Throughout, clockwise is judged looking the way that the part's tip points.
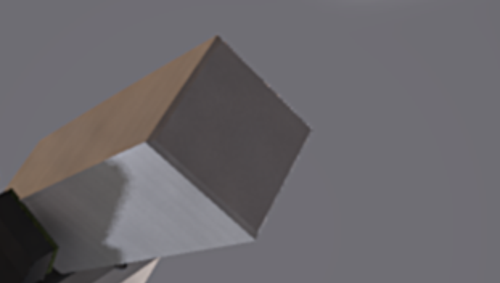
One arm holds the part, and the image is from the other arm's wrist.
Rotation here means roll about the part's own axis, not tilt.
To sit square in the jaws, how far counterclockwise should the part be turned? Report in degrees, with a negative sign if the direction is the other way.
24
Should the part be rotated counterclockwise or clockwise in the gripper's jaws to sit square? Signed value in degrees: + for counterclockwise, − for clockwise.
24
